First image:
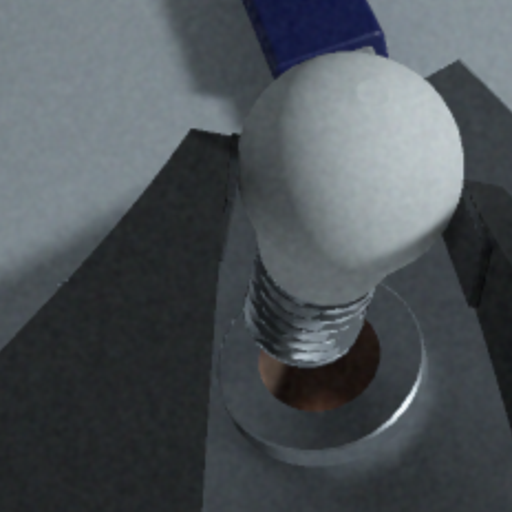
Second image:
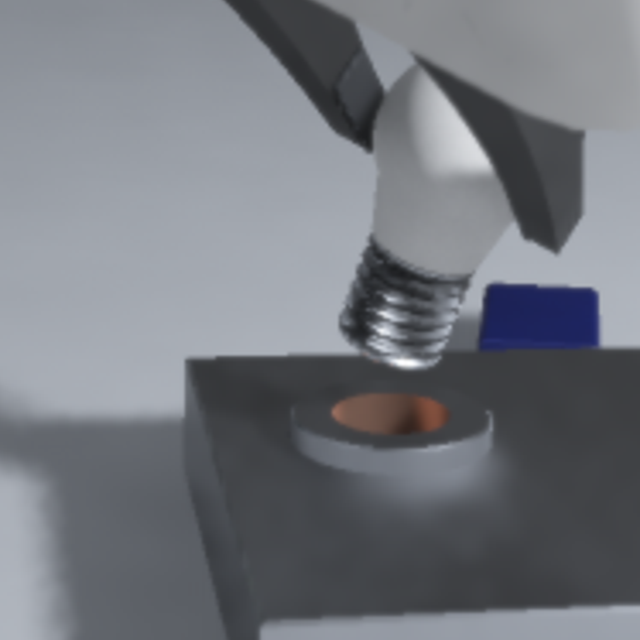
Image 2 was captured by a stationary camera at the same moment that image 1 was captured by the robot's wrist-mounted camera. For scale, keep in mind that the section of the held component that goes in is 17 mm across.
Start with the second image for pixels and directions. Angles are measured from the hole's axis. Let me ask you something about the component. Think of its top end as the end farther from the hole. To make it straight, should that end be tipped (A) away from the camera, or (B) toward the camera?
A

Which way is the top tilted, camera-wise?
Toward the camera.

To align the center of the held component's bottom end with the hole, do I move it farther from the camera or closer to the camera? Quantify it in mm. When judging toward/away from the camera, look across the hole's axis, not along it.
0.4 mm farther

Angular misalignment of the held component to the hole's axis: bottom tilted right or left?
left

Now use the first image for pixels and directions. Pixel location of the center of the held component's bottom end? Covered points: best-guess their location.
[300, 316]

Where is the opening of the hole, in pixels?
[319, 356]

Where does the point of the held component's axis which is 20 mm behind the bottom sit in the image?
[327, 235]

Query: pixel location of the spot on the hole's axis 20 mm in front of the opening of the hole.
[296, 277]

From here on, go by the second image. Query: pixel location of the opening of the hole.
[391, 413]

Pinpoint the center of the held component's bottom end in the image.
[388, 340]

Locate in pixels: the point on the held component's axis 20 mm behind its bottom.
[432, 227]

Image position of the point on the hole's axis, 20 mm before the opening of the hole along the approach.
[396, 288]

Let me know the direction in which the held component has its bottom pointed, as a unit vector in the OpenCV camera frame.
[-0.34, 0.86, 0.38]

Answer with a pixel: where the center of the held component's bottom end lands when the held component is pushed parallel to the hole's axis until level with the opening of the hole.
[385, 414]

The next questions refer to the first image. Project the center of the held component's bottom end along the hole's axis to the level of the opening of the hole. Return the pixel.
[314, 361]

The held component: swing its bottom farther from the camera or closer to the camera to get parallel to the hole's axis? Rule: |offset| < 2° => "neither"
closer

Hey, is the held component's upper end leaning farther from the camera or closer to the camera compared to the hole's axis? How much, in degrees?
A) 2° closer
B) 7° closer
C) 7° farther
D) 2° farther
B
